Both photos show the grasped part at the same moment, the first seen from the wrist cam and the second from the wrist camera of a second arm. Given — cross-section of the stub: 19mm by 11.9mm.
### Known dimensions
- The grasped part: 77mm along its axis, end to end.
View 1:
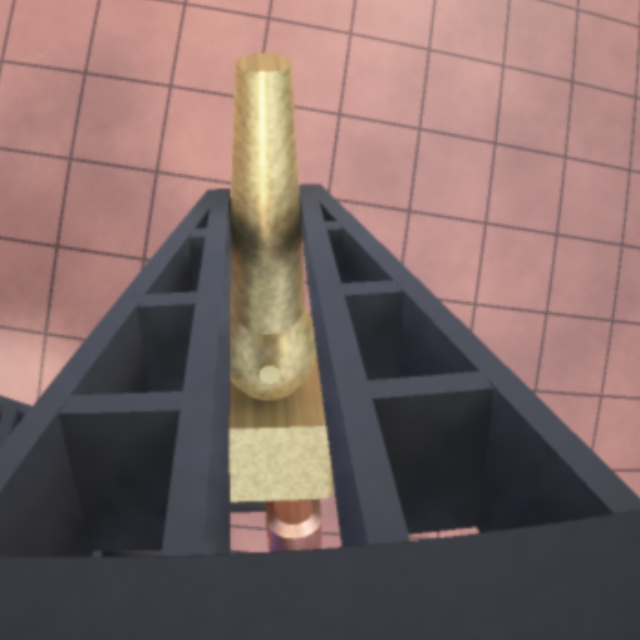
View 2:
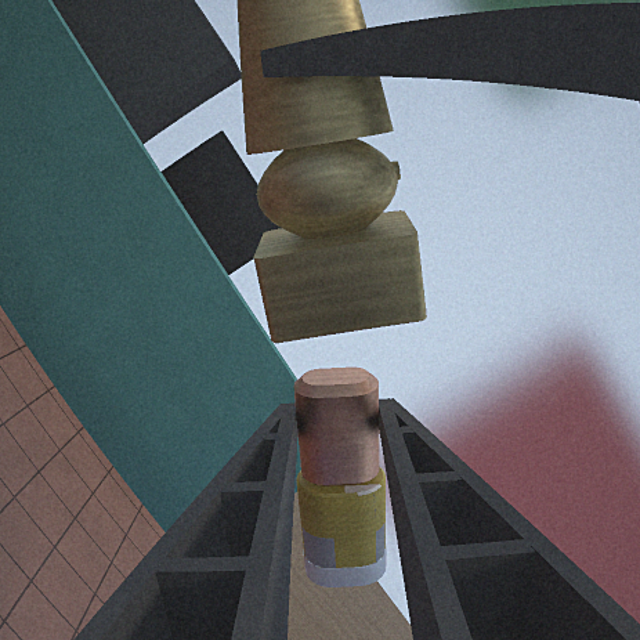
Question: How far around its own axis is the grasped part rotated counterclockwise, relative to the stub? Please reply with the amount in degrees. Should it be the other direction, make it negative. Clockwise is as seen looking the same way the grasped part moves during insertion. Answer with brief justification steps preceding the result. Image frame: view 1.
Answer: Across its leading end, its midline runs from [212, 455] to [327, 451]
Matched to the stub, that would run from [212, 455] to [327, 451]
So it's rolled about 0°
Answer: 0
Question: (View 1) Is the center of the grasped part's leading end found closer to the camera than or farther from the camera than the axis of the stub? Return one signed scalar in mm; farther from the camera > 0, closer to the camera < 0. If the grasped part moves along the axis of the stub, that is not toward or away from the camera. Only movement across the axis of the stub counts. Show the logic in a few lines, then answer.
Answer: View 1: leading end at [270, 453], stub at [292, 499]
View 2: leading end at [347, 311], stub at [335, 375]
Let g be the gap along the axis, d the offset away from view 1's camera, and s the offset to the right in view 1
s ≈ -4.1 mm
In view 1 it looks 9.3 mm out along the axis: 0.68 g + 0.73 d + 0.01 s = 9.3
In view 2 it looks 3.0 mm across the axis (right is positive): -1.0 d + 0.01 s = 3.0
Solving: g = 17.0 mm, d = -3.0 mm
Answer: -3.0
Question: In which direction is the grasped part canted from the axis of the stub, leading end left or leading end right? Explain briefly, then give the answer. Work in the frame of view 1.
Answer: Leading end at [270, 453]
50 mm back along its center line: [265, 219]
If it were straight, that would be at [257, 234]
The difference has a component of 8.9 px right
At about 5.89 px/mm, that's 8.9 / 5.89 = 1.5 mm
Its tail end leans asin(1.5 / 50) = 2° that way, so its leading end points left
Answer: Left
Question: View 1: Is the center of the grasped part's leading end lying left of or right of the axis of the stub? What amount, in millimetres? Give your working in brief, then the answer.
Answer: Leading end at [270, 453], stub at [292, 499]
Gap along the axis ≈ 16.9 mm
Pushed straight on, it lands at [273, 510]
Its miss has a component of 19.2 px left
Scale that way ≈ 4.68 px/mm
Offset = 19.2 / 4.68 = 4.1 mm
Answer: 4.1 mm left
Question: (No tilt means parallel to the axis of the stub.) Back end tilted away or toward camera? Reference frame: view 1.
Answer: away
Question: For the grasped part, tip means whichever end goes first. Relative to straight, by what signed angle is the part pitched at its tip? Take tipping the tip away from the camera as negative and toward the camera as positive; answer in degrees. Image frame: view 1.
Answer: +7°
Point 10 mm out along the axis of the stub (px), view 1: [291, 466]
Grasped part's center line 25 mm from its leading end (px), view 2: [327, 191]
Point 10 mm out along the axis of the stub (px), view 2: [333, 334]
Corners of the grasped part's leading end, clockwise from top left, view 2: [278, 304], [412, 283], [428, 320], [270, 345]
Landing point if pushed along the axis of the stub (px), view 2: [349, 384]
